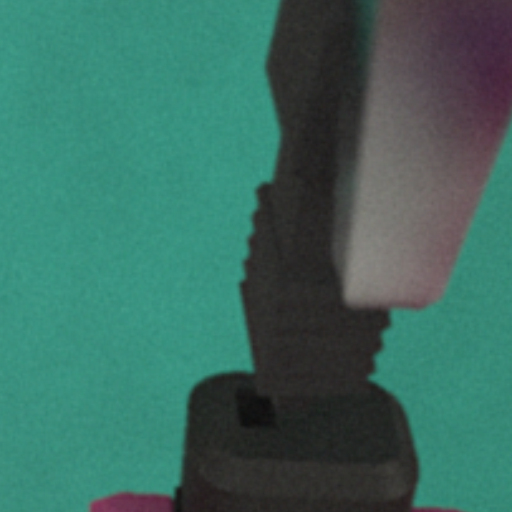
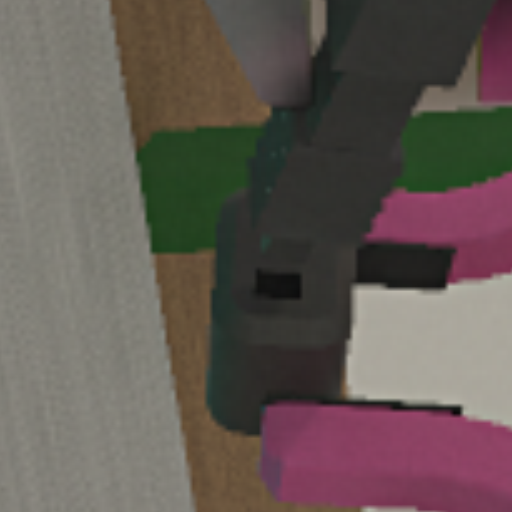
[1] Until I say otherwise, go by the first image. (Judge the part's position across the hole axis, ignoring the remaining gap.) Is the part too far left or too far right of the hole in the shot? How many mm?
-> Right, 2.4 mm
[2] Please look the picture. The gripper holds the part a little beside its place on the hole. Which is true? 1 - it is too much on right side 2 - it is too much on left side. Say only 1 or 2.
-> 1
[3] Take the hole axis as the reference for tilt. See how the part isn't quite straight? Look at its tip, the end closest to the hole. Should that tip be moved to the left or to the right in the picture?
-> Right
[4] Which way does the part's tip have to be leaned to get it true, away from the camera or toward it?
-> Toward
